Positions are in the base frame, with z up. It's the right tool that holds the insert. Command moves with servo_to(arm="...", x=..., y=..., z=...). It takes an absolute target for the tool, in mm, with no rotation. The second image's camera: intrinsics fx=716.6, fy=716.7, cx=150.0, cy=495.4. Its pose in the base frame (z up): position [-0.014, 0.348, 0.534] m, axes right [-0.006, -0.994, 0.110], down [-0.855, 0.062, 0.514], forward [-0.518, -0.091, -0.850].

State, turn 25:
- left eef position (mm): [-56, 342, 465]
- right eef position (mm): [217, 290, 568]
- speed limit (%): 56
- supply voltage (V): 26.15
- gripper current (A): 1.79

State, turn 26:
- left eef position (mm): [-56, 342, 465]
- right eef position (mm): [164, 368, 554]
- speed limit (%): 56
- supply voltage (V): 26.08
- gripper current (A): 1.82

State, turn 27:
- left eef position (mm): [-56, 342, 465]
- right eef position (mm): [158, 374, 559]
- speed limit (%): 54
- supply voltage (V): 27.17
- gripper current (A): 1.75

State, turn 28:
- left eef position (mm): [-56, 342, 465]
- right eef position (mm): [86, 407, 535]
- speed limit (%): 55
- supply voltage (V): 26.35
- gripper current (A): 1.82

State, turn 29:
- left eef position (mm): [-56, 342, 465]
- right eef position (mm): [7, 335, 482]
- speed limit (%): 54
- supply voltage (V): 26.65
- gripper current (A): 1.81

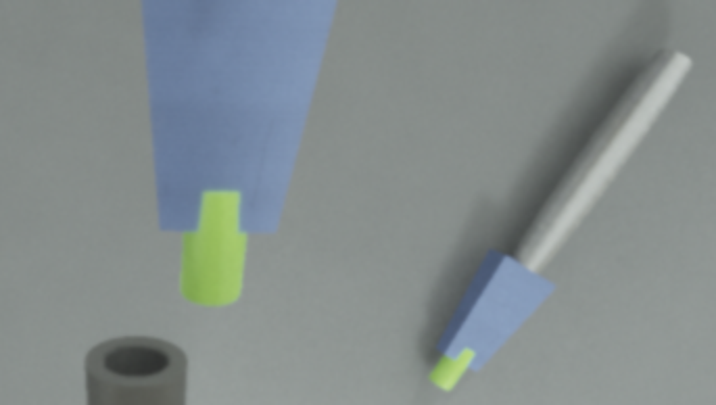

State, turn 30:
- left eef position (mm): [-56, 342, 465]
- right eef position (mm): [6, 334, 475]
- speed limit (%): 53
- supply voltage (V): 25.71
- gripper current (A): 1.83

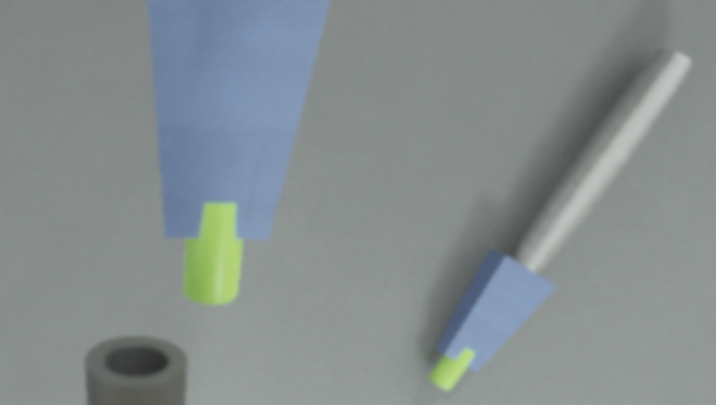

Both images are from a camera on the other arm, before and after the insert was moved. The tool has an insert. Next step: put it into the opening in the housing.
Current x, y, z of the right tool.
[6, 334, 475]
